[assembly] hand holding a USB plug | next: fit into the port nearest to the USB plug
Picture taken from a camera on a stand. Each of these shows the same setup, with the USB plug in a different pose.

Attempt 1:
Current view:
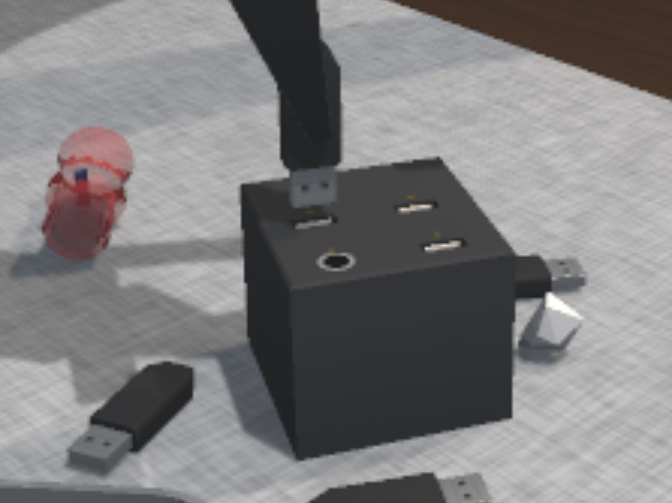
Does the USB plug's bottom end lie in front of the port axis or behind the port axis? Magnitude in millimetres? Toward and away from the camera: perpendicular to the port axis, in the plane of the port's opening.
0 mm
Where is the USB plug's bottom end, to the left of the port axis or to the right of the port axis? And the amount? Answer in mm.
0 mm
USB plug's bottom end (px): (313, 202)
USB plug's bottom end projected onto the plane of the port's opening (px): (313, 221)
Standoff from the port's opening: 6 mm

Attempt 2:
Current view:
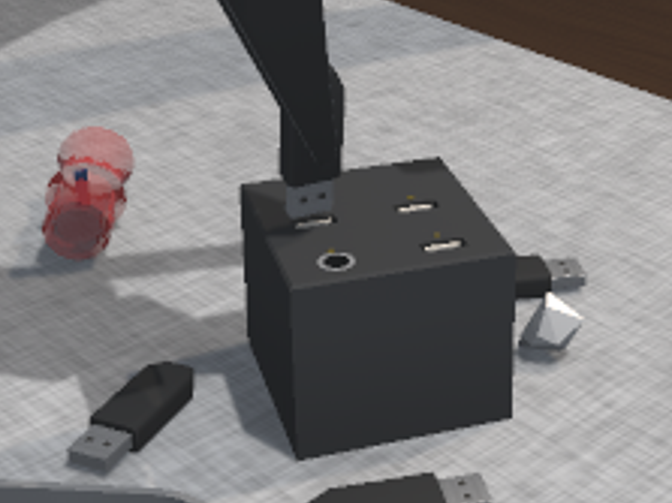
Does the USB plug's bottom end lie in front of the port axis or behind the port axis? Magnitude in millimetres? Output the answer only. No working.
In front, 1 mm
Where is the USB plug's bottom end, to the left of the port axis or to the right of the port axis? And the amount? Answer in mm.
Left, 1 mm
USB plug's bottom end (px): (308, 210)
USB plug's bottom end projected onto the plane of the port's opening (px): (309, 223)
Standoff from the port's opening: 4 mm

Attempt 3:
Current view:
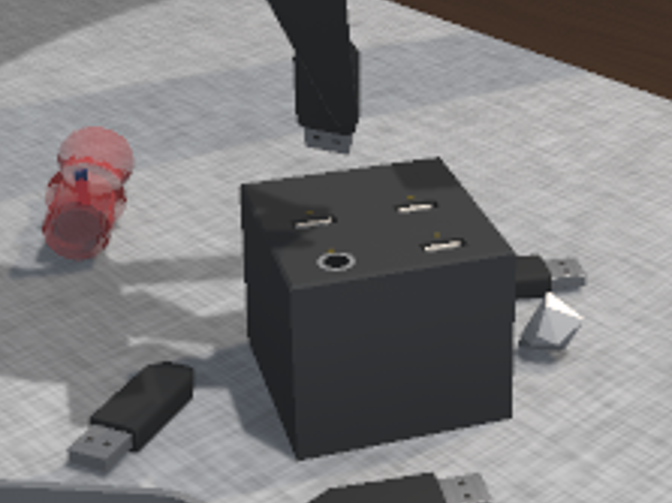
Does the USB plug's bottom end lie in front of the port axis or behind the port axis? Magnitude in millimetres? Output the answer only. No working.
Behind, 1 mm
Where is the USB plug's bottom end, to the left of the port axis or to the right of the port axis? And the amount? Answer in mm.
Right, 5 mm
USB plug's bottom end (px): (328, 144)
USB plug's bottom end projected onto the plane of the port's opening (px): (331, 218)
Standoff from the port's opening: 22 mm

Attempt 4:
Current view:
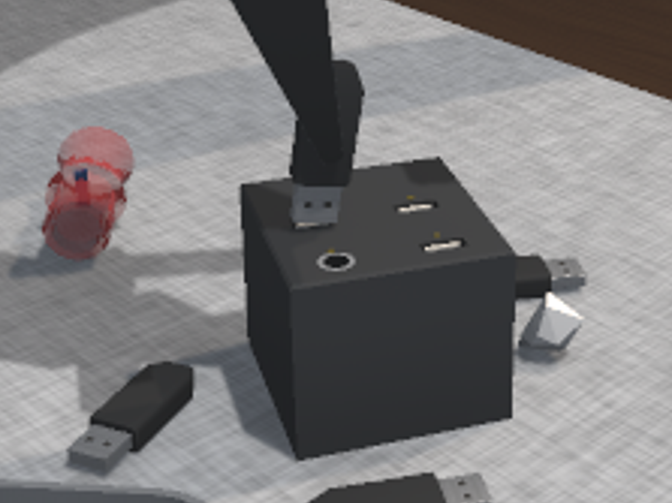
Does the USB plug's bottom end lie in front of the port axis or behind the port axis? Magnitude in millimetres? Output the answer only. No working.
In front, 4 mm
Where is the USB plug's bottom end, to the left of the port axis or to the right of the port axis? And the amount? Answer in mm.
0 mm
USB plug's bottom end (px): (313, 219)
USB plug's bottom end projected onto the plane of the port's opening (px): (313, 228)
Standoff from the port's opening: 3 mm

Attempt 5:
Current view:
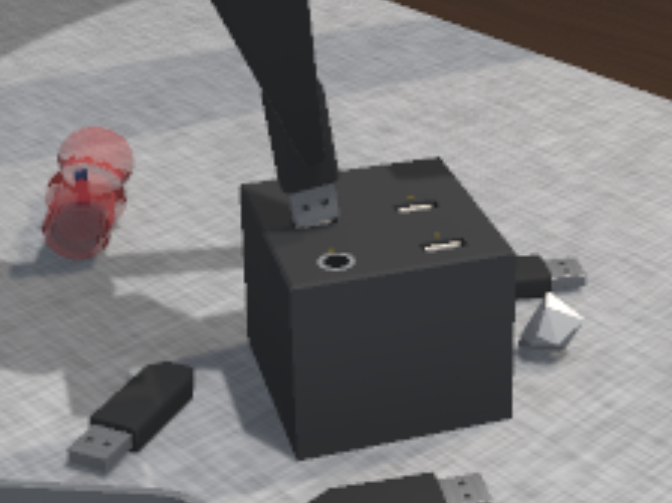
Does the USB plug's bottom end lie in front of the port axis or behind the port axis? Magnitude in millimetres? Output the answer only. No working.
In front, 3 mm
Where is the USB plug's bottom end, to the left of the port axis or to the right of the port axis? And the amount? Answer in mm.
Right, 1 mm
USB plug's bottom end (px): (316, 219)
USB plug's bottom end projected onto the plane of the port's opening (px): (316, 225)
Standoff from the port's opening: 2 mm
